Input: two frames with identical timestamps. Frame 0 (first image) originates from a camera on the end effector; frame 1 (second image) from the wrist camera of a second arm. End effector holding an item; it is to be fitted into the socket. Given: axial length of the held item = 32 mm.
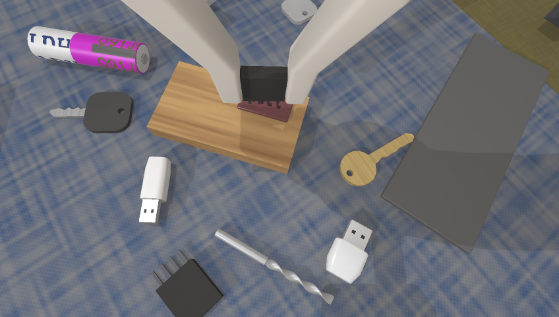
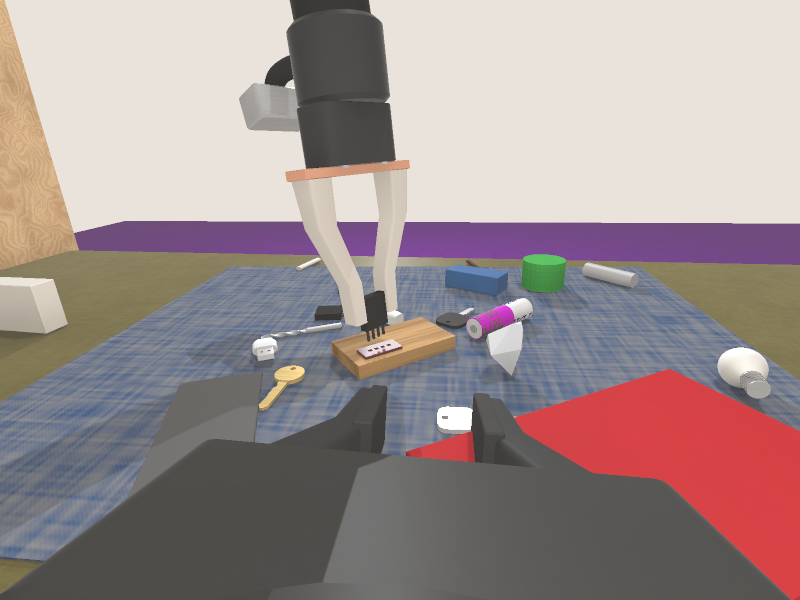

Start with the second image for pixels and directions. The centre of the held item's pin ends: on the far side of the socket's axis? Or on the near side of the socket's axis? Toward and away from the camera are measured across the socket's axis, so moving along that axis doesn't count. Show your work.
The second image: tip at (376, 337), socket at (379, 347)
The first image: tip at (263, 102), socket at (265, 102)
Let g be the gap along the axis, d the offset away from the second image's camera, and s the offset to the right in the second image
s ≈ -1.9 mm
In the second image it looks 7.4 mm out along the axis: 0.9 g + 0.45 d = 7.4
In the first image it looks -0.1 mm out along the axis: 0.51 g - 0.62 d + 0.59 s = -0.1
Solving: g = 6.4 mm, d = 3.6 mm
=> far side

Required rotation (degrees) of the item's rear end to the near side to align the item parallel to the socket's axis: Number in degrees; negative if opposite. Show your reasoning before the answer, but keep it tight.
If it were straight, the item would be seen about 65° from end-on
It's seen about 69° from end-on
Its rear end leans 69 - 65 = 4° to the far side, so its tip points to the near side
=> 4

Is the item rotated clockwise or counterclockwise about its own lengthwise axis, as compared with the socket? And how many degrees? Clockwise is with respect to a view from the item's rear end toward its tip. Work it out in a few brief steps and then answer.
Across its tip, its midline runs from (368, 341) to (384, 333)
Matched to the socket, that would run from (366, 340) to (386, 334)
So it's rolled about 17° counterclockwise
=> counterclockwise, 17°

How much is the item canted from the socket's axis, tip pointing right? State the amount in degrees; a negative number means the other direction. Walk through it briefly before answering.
Tip at (376, 337)
30 mm back along its center line: (371, 297)
If it were straight, that would be at (374, 298)
The difference has a component of 3.0 px left
At about 1.43 px/mm, that's 3.0 / 1.43 = 2.1 mm
Its rear end leans asin(2.1 / 30) = 4° that way, so its tip points right
=> 4

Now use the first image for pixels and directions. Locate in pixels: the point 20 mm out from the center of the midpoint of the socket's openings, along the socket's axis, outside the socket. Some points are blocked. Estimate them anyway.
(266, 82)

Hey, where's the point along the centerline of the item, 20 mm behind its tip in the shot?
(263, 85)

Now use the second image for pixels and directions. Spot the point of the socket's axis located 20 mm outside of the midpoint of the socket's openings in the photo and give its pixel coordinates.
(378, 322)

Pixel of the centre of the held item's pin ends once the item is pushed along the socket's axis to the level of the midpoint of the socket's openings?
(376, 345)

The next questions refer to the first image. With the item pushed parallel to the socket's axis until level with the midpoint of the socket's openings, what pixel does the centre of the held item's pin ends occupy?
(263, 108)

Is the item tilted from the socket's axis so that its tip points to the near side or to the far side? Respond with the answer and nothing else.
far side

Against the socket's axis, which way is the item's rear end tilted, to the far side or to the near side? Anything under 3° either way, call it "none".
near side
